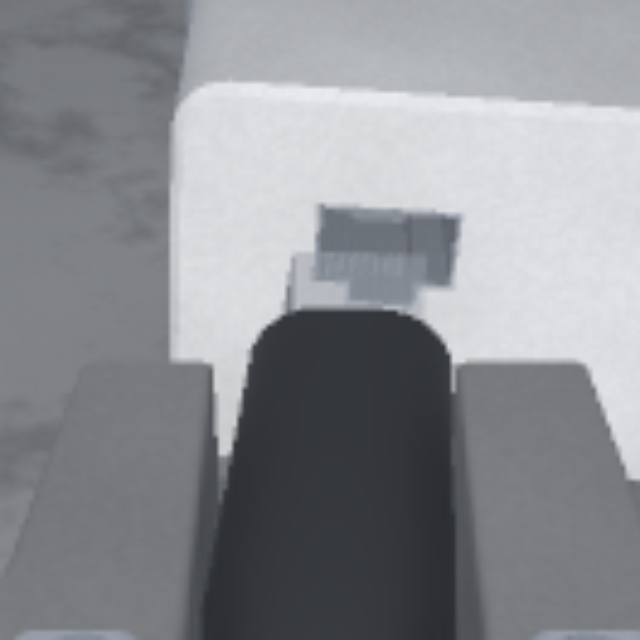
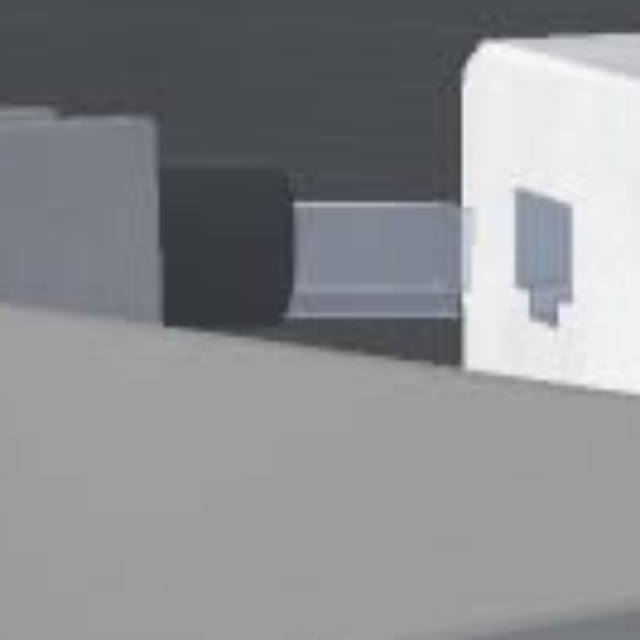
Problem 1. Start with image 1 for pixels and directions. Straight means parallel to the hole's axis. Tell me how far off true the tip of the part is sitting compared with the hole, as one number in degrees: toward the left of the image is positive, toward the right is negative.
-3.1°
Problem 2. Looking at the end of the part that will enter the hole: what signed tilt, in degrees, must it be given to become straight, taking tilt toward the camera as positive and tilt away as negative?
3.2°
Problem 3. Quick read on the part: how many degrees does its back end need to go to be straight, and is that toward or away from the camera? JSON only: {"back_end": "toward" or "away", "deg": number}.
{"back_end": "away", "deg": 3.2}
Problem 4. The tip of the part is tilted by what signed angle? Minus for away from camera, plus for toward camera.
-3.2°
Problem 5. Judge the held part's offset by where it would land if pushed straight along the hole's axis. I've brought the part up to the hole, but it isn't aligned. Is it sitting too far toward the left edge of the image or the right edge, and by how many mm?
The left edge, 3 mm
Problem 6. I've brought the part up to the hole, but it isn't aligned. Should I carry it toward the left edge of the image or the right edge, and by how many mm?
The right edge, 3 mm
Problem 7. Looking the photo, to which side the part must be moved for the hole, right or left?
Right
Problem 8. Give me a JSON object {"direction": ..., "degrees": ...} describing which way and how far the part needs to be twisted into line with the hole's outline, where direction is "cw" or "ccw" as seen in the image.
{"direction": "cw", "degrees": 4.2}
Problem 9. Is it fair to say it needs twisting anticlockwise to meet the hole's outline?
No
